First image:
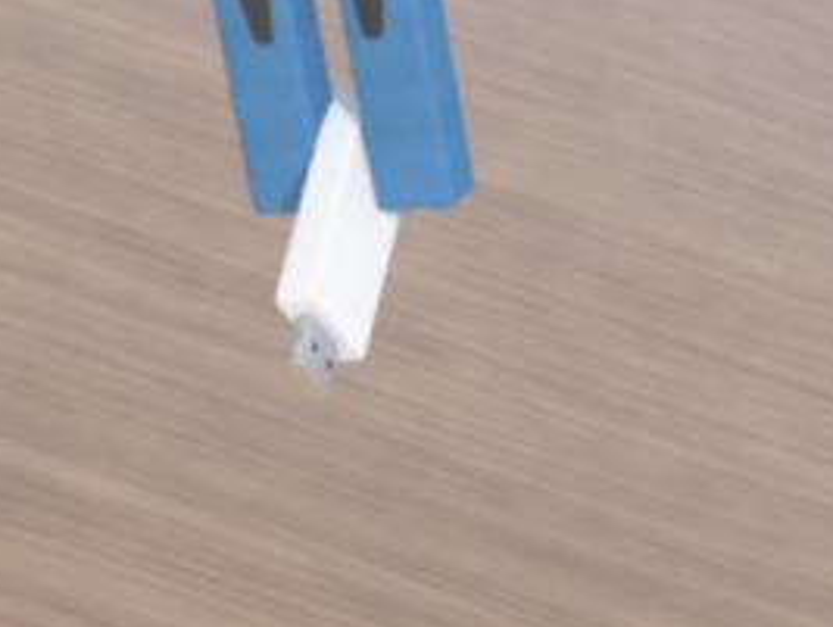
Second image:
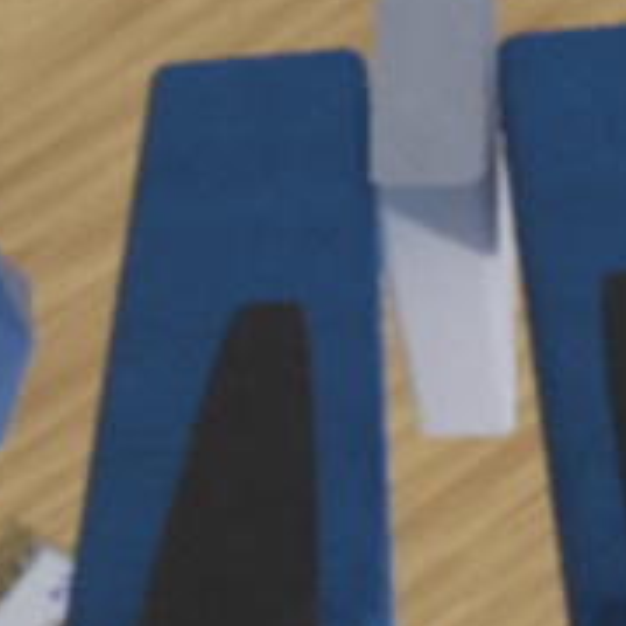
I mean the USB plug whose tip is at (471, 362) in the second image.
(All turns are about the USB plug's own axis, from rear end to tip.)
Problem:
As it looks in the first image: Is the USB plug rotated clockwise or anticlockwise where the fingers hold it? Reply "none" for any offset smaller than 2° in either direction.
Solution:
Anticlockwise
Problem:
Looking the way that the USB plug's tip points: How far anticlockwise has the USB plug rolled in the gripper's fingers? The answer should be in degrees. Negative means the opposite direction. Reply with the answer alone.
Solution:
-4
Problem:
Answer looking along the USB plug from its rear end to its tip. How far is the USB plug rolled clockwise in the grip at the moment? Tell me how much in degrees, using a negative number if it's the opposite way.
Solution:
4
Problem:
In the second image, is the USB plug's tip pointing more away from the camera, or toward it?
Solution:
Away
